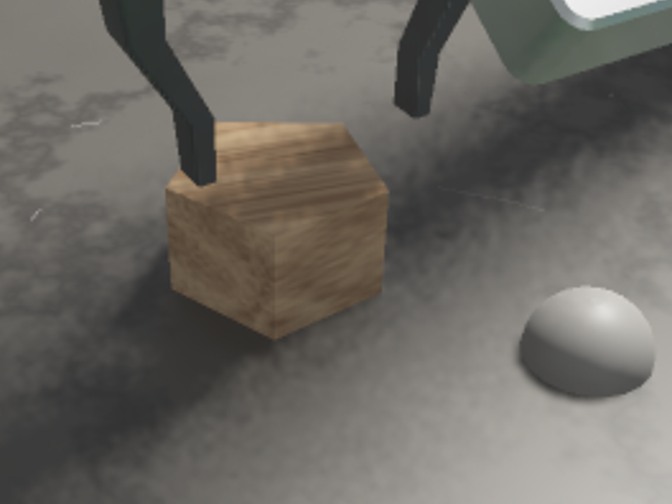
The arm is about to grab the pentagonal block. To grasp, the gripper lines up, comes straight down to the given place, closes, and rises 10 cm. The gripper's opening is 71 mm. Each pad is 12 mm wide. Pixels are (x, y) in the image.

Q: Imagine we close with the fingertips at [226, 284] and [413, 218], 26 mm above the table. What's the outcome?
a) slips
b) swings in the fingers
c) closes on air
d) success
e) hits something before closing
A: d
